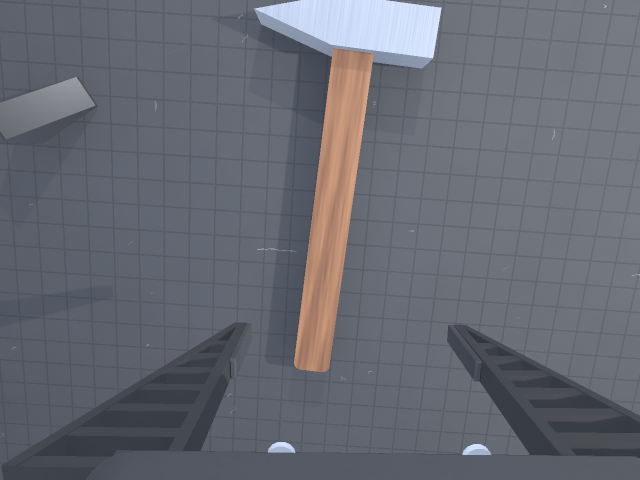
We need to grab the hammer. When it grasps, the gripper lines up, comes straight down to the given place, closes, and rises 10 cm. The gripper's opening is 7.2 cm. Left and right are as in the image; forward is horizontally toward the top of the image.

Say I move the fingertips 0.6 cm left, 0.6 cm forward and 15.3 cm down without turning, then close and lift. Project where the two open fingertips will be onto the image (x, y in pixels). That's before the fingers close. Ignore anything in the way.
[279, 239] and [377, 239]

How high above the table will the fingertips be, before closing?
0.8 cm

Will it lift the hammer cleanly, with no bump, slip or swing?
No.

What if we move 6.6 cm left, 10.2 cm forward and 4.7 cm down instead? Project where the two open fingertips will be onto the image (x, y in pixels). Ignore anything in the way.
[111, 67] and [276, 68]

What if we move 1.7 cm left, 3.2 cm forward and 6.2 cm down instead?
[236, 220] and [379, 221]

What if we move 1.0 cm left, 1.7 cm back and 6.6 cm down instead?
[255, 311] and [389, 312]

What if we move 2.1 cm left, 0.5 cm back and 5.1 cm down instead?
[227, 299] and [372, 300]

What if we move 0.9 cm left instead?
[228, 331] and [423, 332]

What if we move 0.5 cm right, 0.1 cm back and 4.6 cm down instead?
[279, 294] and [430, 295]

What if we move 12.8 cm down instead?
[284, 254] and [391, 255]

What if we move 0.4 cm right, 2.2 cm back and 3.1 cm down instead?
[273, 350] and [433, 352]
